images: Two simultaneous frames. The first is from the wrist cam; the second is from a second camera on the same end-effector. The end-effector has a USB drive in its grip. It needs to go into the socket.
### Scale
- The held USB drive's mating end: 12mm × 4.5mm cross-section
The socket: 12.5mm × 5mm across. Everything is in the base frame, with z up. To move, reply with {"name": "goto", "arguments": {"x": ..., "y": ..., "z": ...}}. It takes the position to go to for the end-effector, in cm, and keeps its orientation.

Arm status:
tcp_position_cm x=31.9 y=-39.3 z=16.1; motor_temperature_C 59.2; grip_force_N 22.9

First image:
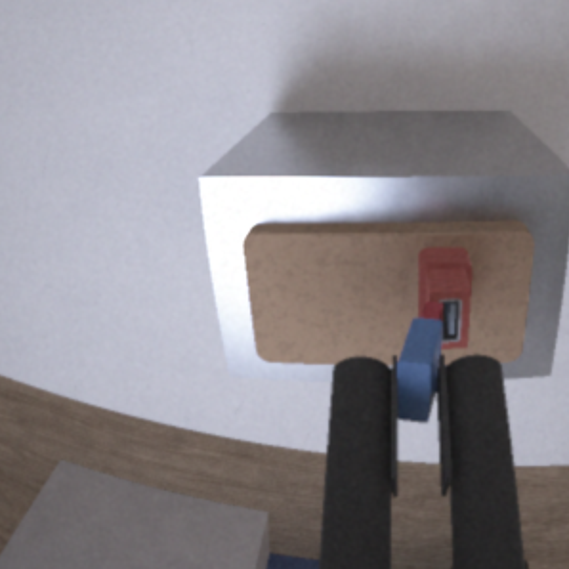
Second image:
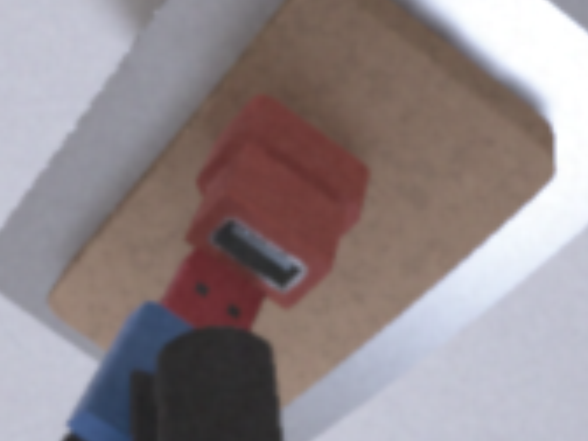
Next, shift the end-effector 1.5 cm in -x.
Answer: {"name": "goto", "arguments": {"x": 30.4, "y": -39.3, "z": 16.1}}
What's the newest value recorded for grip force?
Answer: 22.9 N
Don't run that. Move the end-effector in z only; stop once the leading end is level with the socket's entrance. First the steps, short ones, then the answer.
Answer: Now at x=31.9 y=-39.3 z=16.1
Move by x=0.0 y=0.0 z=-0.2
x: 31.9 + 0.0 = 31.9
y: -39.3 + 0.0 = -39.3
z: 16.1 - 0.2 = 15.9
Final answer: {"name": "goto", "arguments": {"x": 31.9, "y": -39.3, "z": 15.9}}
